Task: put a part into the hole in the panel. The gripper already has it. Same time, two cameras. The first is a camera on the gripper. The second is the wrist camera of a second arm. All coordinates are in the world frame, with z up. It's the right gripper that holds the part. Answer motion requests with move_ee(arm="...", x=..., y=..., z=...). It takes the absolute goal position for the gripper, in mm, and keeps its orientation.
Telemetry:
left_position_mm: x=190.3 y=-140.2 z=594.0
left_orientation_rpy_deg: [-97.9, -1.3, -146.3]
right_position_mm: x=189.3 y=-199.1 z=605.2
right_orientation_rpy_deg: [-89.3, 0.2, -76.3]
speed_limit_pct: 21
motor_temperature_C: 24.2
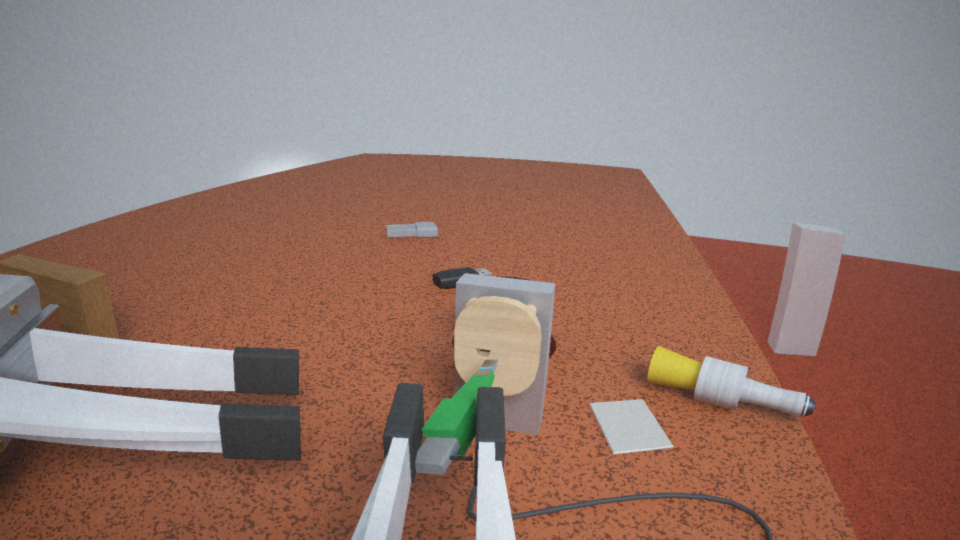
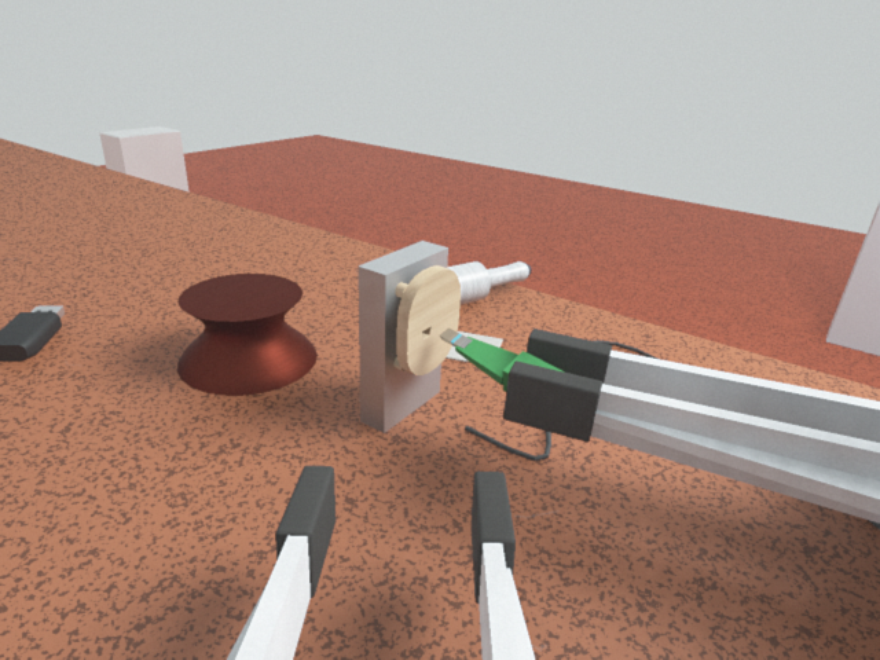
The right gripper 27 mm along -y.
move_ee(arm="right", x=189.3, y=-226.1, z=605.2)
